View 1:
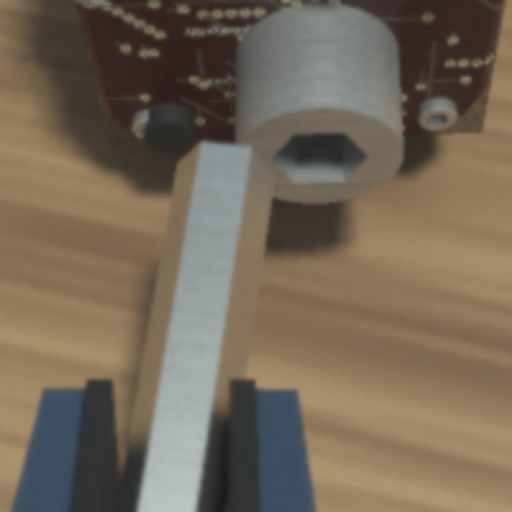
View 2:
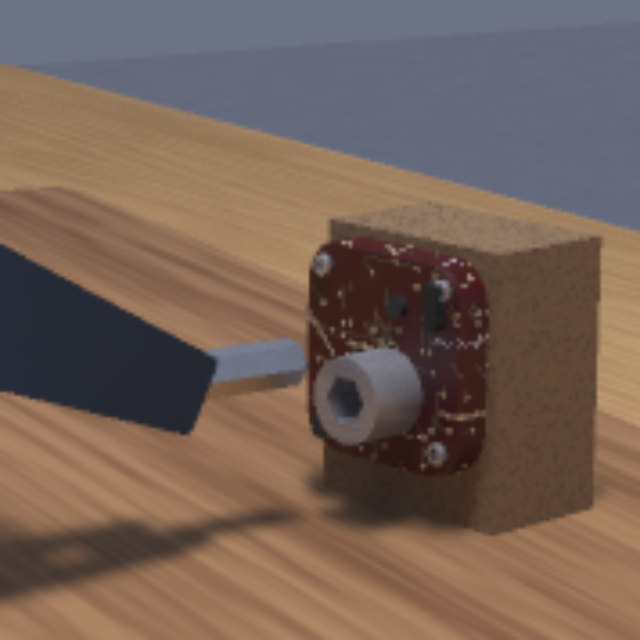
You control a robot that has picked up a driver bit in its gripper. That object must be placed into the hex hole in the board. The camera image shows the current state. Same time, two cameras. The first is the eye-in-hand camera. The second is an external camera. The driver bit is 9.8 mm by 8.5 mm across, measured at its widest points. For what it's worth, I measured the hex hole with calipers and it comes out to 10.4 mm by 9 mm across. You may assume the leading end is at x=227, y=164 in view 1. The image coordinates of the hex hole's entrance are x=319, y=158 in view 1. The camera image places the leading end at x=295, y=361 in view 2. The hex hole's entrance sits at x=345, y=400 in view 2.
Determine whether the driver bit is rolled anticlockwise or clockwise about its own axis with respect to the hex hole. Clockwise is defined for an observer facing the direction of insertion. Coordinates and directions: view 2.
Clockwise
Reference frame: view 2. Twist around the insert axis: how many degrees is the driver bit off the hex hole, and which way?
4°, clockwise
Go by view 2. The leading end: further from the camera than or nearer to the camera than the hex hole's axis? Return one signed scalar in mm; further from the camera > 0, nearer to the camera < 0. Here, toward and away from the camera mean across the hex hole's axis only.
+6.4
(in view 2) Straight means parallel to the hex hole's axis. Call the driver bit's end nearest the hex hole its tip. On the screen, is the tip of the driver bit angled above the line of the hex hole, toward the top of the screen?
No
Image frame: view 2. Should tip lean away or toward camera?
away
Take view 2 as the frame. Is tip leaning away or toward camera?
toward
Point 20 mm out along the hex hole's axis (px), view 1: x=324, y=328
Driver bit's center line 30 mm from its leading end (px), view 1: x=182, y=441
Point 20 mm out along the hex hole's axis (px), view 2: x=272, y=417
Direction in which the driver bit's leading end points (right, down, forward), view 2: [0.82, -0.08, 0.57]
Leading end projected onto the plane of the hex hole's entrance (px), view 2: x=313, y=357
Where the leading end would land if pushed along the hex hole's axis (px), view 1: x=227, y=121
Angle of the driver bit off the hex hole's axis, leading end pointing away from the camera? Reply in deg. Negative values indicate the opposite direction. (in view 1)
0
